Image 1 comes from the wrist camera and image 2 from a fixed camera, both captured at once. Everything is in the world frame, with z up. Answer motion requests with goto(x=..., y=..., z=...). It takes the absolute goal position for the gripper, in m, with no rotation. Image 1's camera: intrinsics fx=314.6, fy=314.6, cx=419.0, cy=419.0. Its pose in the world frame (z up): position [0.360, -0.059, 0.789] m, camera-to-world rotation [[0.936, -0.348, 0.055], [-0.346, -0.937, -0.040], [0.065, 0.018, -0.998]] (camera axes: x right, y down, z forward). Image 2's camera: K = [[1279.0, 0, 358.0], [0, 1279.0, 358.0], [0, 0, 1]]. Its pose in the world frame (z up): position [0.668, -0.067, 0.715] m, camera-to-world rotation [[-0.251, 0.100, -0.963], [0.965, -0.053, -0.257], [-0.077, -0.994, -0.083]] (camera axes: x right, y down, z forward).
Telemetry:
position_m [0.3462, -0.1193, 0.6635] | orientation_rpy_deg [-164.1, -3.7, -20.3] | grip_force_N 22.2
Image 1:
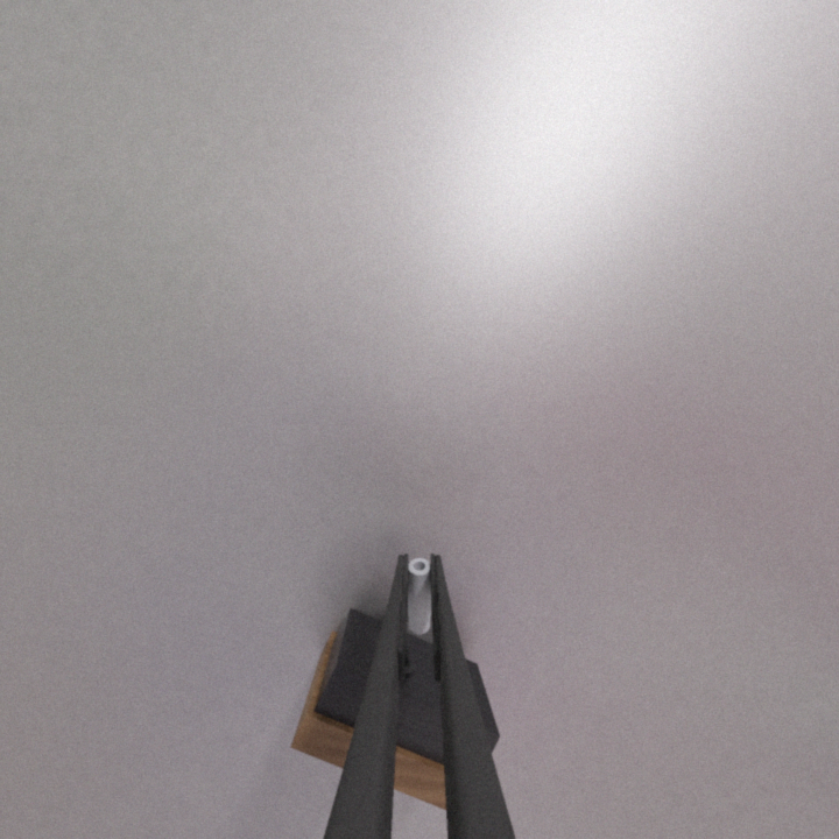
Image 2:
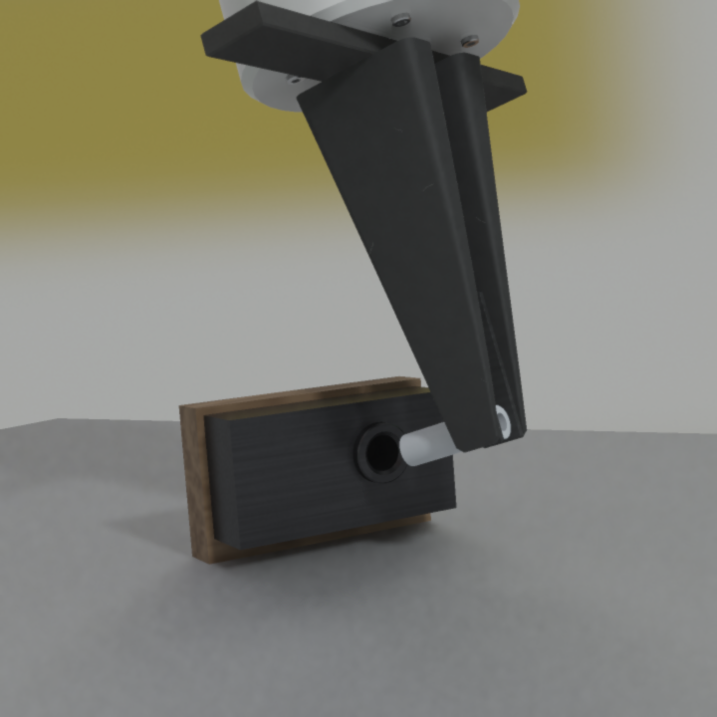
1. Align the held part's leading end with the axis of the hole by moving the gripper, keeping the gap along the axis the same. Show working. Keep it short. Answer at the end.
Now at [0.3462, -0.1193, 0.6635]
Move by [-0.0010, 0.0010, -0.0027]
x: 0.3462 - 0.0010 = 0.3452
y: -0.1193 + 0.0010 = -0.1183
z: 0.6635 - 0.0027 = 0.6608
=> goto(x=0.3452, y=-0.1183, z=0.6608)
